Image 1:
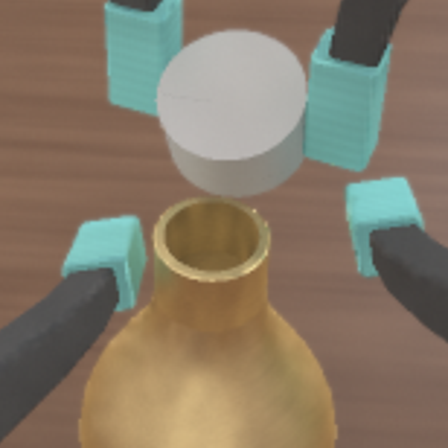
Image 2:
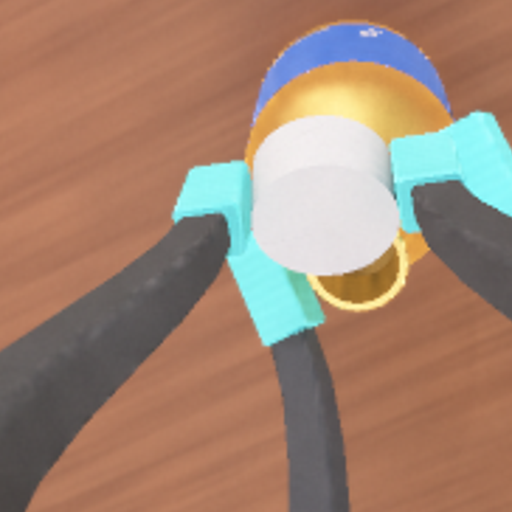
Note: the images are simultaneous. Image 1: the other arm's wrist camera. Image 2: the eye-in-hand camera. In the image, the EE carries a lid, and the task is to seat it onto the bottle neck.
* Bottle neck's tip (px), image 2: (356, 264)
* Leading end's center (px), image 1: (239, 133)
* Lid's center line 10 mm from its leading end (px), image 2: (324, 210)

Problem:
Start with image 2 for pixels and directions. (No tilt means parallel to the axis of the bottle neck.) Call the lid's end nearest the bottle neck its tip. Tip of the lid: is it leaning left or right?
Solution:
Left.
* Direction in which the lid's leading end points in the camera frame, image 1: [0.18, 0.46, 0.87]
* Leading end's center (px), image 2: (322, 170)
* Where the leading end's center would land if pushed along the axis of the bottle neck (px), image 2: (322, 162)
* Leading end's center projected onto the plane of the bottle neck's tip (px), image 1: (238, 152)
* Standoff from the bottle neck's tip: 4.2 mm
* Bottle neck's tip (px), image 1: (211, 235)
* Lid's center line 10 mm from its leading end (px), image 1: (233, 103)
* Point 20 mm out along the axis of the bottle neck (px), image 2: (358, 314)
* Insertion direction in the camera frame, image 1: [0.02, 0.73, 0.68]

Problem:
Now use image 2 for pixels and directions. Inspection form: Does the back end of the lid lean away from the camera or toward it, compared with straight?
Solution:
The back end leans 20° away from the camera.

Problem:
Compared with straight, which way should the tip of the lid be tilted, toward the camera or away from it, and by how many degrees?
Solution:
Away from the camera, 20°

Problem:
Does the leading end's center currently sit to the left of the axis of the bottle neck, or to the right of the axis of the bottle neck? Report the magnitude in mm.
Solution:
Left, 5.8 mm

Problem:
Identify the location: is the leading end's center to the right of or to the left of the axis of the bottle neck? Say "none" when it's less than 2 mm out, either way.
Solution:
Left

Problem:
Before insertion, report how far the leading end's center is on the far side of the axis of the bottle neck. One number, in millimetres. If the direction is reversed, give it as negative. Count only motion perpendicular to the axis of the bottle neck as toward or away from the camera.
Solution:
-18.7

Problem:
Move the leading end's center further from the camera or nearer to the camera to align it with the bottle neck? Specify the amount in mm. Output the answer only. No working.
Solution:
Further, 18.7 mm

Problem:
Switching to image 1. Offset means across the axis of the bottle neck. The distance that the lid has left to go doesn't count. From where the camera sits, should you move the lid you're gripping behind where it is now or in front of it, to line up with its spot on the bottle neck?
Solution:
In front

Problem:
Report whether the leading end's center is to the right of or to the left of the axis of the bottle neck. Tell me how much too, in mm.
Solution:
Right, 3.9 mm

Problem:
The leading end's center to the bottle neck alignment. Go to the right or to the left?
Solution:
Left
